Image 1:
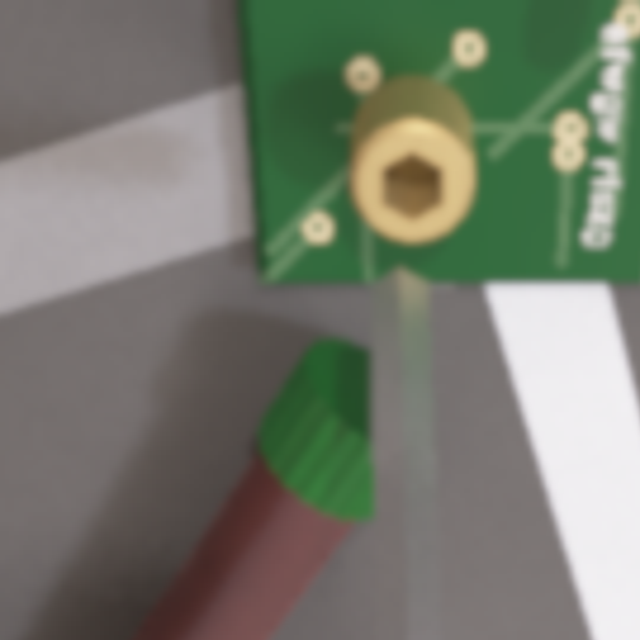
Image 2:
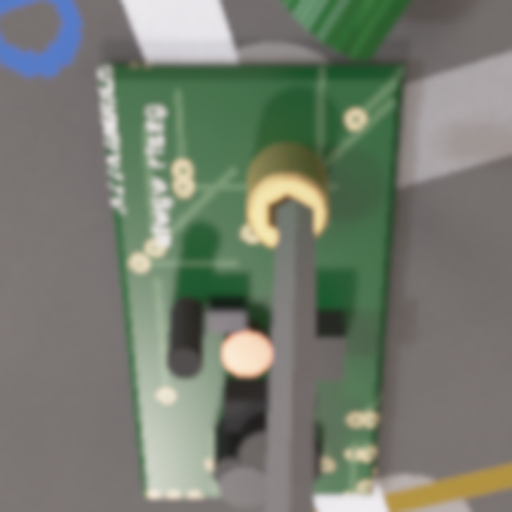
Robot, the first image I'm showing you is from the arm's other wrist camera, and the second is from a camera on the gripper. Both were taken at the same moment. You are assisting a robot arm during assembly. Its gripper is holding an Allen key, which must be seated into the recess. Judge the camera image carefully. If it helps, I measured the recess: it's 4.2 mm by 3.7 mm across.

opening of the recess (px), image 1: (412, 186)
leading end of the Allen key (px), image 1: (400, 296)
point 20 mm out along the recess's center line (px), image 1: (410, 392)
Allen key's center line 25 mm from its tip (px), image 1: (406, 579)
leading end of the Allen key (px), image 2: (296, 217)
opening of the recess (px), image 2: (287, 215)
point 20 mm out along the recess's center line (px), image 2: (288, 355)
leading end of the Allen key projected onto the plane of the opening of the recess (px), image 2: (295, 179)
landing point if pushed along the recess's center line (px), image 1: (400, 240)
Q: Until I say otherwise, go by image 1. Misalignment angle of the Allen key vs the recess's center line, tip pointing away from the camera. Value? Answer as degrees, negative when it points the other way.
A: 0
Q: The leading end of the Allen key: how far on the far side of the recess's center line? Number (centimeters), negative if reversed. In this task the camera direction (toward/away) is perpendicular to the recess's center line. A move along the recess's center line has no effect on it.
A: 0.33
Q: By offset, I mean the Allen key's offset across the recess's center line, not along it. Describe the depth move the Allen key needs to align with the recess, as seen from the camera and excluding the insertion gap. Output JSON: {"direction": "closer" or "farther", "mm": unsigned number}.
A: {"direction": "closer", "mm": 3.3}
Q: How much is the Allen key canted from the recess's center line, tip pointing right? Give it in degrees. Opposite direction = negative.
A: -1
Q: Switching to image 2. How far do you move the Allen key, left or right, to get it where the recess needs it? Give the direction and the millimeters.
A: 0.8 mm left
